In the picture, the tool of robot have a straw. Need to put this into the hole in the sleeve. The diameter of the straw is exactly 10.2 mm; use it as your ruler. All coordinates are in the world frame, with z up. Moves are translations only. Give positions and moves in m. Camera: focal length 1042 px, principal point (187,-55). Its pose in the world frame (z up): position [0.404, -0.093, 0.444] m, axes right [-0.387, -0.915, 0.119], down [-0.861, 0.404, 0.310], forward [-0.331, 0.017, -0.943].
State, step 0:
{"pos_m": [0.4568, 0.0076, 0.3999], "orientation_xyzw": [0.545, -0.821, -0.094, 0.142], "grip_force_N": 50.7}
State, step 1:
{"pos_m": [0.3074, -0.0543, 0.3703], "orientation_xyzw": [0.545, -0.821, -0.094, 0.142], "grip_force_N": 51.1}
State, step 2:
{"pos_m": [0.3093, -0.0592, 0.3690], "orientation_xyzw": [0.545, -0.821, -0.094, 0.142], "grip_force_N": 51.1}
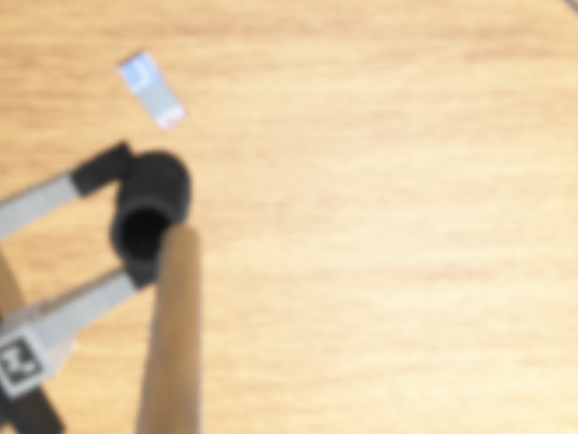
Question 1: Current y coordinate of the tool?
-0.0592 m
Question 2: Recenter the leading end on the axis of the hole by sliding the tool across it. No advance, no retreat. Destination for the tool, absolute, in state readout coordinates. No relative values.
[0.3126, -0.0504, 0.3678]
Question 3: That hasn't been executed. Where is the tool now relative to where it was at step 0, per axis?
[-0.1475, -0.0668, -0.0309]
